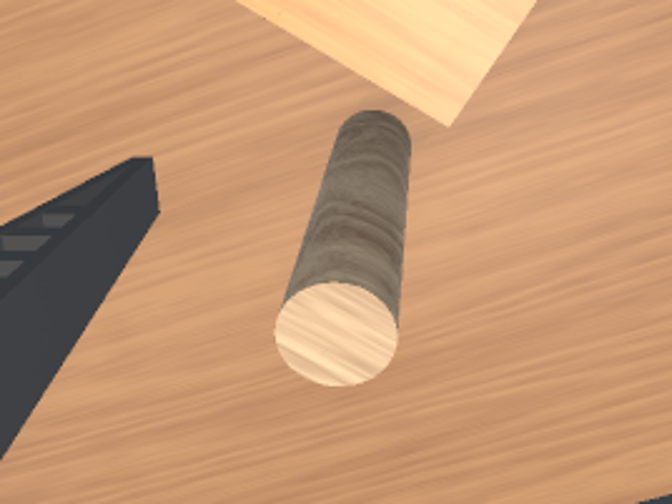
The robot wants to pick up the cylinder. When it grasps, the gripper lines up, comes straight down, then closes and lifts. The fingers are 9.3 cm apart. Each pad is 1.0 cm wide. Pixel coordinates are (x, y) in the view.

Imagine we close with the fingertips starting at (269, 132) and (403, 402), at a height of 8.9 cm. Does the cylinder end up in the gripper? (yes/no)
yes
